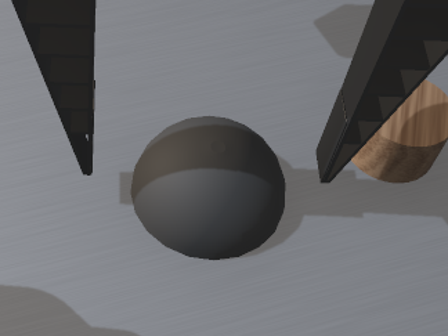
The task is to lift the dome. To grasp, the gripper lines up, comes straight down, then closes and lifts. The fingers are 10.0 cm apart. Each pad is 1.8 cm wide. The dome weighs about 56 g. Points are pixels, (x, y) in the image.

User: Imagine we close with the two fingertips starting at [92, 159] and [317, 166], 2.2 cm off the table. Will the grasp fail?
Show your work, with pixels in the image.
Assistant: Way in: clear.
The fingers overlap it by 1.3 cm from their tips.
They meet a corner or a slope.
That's too steep for friction to hold.
Answer: Yes.
